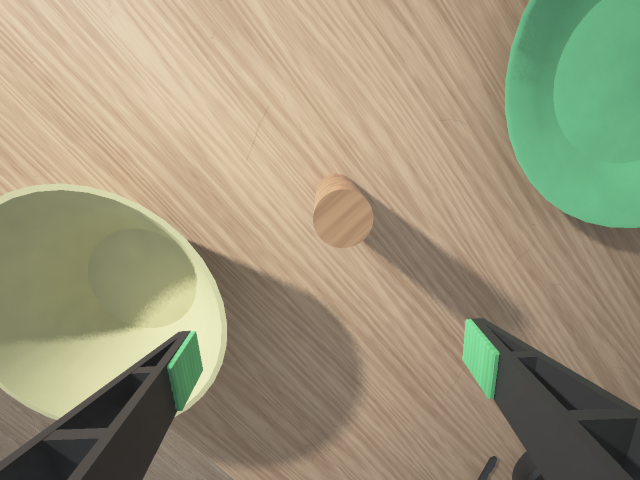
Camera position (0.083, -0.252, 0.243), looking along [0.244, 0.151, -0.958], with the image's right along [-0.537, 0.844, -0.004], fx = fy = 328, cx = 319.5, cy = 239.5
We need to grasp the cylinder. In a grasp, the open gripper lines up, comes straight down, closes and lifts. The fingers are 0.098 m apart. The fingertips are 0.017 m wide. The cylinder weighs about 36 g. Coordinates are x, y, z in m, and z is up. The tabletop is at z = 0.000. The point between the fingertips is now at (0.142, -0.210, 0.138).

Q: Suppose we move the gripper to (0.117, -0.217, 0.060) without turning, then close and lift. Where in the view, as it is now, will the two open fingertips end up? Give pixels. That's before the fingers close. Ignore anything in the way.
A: (254, 231) and (423, 223)

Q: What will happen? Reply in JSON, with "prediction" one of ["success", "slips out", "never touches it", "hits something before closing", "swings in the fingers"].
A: {"prediction": "success"}

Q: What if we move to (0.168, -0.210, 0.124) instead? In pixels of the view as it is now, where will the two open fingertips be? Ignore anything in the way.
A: (183, 374) and (409, 365)

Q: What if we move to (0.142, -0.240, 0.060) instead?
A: (200, 245) and (366, 237)
